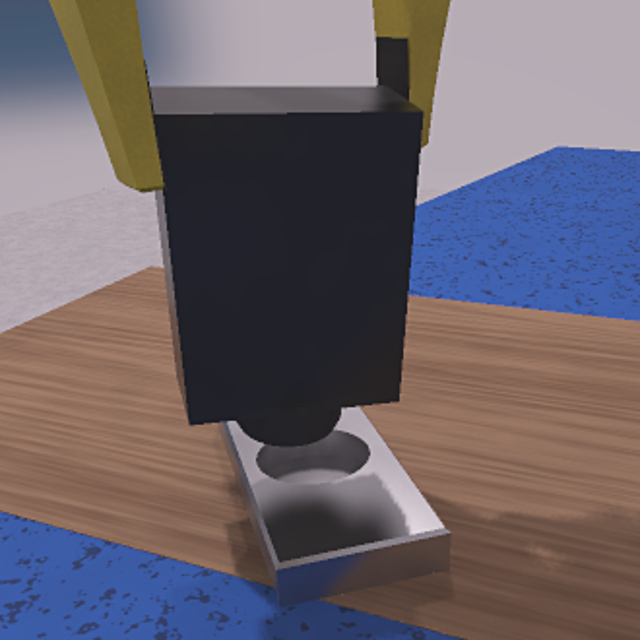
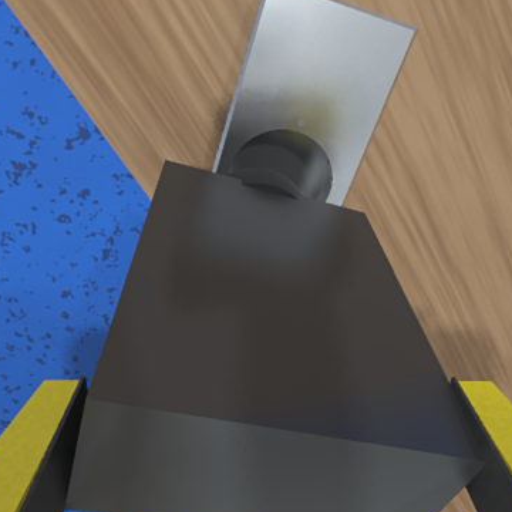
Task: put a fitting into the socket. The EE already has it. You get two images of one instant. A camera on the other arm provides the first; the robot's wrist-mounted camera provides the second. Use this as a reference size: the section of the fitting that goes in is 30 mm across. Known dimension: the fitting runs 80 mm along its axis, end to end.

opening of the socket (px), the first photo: (313, 454)
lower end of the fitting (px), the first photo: (287, 420)
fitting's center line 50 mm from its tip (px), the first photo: (284, 240)
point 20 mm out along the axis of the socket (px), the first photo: (307, 393)
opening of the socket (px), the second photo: (280, 181)
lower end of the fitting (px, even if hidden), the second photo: (253, 208)
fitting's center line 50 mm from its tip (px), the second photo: (262, 332)
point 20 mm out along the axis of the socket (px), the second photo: (285, 204)
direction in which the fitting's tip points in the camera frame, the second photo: [-0.04, -0.51, 0.86]
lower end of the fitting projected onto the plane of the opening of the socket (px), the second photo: (253, 190)
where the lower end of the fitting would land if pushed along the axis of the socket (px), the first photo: (292, 468)
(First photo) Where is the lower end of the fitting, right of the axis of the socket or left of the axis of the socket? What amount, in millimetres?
left, 6 mm
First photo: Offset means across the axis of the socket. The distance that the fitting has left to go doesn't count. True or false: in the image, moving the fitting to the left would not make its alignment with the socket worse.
False
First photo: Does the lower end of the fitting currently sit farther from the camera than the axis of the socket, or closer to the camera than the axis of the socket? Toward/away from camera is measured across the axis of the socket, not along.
closer
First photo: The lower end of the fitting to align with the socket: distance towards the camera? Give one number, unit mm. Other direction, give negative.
-7
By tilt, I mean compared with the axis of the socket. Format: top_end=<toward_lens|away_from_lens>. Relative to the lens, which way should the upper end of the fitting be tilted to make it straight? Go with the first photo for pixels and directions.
top_end=away_from_lens
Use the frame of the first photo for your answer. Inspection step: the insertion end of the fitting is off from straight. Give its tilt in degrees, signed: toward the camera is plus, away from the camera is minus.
-5°
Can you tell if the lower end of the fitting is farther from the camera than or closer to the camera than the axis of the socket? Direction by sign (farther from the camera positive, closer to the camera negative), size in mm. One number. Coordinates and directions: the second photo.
2
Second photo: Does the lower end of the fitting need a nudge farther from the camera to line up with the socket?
no
